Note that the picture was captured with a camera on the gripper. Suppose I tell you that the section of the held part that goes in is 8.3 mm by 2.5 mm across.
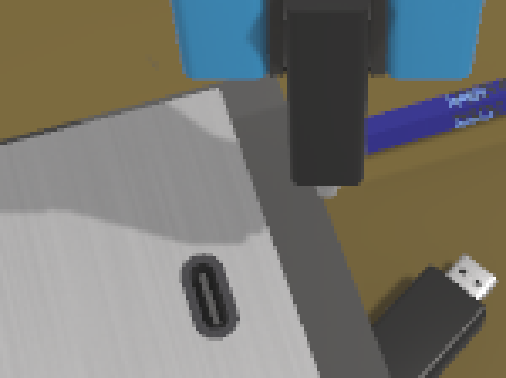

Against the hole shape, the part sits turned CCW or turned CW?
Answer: CW
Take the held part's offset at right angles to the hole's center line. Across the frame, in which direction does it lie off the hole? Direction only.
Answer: right
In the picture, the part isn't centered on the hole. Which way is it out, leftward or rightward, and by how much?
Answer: Rightward, 14 mm
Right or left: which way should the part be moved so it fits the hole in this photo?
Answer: left
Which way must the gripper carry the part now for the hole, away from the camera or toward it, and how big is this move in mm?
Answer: Toward the camera, 9 mm.
